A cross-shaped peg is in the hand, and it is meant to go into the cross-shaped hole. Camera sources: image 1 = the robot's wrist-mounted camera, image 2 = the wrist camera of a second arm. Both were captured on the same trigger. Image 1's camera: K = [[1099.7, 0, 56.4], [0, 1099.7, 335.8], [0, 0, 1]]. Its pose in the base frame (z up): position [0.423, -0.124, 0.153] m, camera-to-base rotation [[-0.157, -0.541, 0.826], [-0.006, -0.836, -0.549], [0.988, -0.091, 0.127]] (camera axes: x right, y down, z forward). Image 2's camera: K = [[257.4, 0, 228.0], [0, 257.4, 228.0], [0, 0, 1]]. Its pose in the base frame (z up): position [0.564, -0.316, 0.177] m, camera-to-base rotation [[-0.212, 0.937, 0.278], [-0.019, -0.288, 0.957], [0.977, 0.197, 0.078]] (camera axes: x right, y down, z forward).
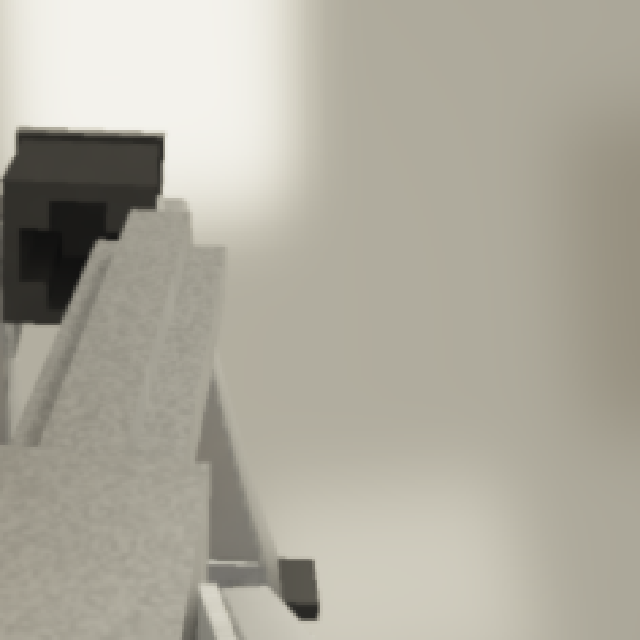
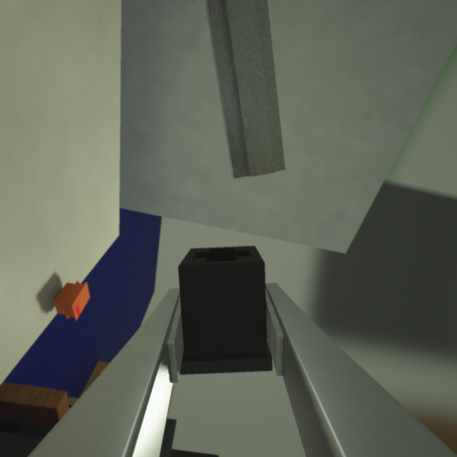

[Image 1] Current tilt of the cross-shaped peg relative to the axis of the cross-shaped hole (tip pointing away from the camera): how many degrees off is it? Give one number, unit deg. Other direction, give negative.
-8

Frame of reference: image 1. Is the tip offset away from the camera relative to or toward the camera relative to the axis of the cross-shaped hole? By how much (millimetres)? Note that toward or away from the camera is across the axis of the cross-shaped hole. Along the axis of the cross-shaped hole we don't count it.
10.8 mm toward

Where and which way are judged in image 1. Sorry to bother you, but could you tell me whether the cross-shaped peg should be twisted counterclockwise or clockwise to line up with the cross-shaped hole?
Clockwise

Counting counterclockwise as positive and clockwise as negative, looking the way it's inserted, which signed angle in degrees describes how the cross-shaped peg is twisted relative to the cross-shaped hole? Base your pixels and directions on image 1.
3°
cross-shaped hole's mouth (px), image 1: (76, 257)
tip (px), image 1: (161, 269)
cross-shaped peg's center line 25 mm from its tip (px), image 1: (136, 350)
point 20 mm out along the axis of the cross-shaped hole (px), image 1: (67, 296)
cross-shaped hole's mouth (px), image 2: (222, 254)
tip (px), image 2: (257, 173)
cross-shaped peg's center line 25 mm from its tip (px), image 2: (249, 107)
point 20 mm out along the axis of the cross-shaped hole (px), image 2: (219, 201)
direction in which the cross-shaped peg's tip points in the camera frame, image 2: [0.16, 0.96, 0.25]
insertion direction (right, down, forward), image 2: [0.04, 0.99, 0.12]
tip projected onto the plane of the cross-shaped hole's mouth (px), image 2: (259, 247)
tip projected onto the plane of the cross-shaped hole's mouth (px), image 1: (162, 212)

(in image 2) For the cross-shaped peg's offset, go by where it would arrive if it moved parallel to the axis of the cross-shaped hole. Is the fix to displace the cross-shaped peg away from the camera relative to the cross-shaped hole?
No

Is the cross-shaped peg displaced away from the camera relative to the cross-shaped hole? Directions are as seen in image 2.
Yes
